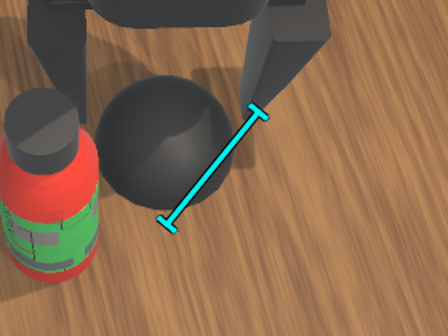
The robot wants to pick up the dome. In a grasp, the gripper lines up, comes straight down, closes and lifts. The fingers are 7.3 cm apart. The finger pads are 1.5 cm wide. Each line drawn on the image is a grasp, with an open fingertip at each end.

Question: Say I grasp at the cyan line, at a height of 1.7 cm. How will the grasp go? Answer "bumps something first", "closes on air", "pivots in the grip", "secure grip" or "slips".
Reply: slips
